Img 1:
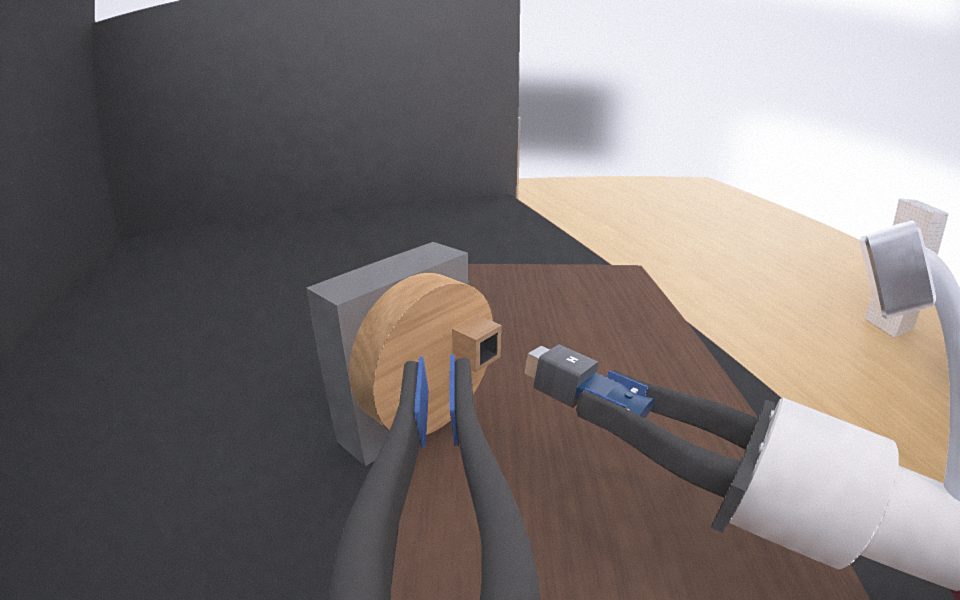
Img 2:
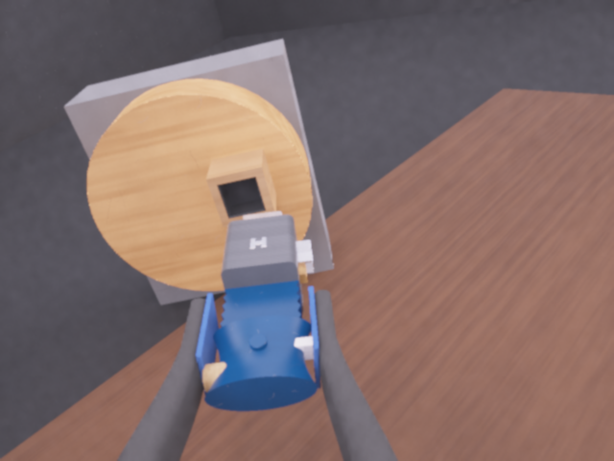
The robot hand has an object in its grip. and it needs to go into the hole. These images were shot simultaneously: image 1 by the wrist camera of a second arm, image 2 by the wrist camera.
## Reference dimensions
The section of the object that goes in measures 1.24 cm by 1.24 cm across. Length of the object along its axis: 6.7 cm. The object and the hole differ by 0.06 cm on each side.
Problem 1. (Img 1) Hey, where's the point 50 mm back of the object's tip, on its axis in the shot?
(614, 398)

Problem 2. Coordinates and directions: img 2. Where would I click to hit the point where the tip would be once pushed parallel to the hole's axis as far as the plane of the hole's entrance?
(266, 196)

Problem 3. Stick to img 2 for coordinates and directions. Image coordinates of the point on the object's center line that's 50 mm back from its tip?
(262, 337)

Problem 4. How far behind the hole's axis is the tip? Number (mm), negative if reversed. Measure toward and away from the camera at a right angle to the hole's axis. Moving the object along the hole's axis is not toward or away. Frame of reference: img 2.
-1.8

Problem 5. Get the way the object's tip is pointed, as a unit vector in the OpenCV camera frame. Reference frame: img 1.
[-0.75, -0.33, 0.57]

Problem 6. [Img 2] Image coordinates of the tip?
(265, 228)

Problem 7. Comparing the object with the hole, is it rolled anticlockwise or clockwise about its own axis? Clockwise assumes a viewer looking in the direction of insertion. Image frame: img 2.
clockwise

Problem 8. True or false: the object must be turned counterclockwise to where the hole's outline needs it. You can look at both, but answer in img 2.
True

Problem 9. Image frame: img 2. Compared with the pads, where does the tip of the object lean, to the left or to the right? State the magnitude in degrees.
0°

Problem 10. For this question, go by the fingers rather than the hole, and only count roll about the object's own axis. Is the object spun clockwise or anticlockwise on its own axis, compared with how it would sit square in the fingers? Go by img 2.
anticlockwise

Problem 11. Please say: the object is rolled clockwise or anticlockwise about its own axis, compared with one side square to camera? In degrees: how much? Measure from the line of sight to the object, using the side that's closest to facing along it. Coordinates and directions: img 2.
anticlockwise, 10°

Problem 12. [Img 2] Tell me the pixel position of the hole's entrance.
(241, 198)

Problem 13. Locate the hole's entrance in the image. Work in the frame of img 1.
(488, 348)

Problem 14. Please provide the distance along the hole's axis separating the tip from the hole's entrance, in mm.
22.8 mm

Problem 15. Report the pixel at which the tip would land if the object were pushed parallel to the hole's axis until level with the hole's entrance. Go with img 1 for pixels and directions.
(499, 344)

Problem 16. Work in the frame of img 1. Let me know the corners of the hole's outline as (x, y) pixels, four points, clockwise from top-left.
(480, 343), (497, 333), (496, 354), (480, 364)

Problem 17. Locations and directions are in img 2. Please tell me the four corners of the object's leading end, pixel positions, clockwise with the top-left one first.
(244, 215), (280, 211), (285, 240), (250, 244)

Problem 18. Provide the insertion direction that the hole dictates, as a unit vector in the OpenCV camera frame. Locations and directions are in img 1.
[-0.75, -0.30, 0.59]

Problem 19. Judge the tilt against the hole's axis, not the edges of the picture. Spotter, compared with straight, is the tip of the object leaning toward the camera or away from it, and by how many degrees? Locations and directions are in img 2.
Toward the camera, 2°

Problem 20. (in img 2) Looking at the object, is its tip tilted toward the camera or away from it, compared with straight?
toward

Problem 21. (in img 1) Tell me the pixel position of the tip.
(532, 359)

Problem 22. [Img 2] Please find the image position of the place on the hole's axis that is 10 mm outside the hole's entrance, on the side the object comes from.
(240, 211)

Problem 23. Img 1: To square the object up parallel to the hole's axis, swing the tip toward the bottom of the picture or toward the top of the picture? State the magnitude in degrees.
down, 2°

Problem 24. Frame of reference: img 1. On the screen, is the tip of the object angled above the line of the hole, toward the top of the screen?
Yes
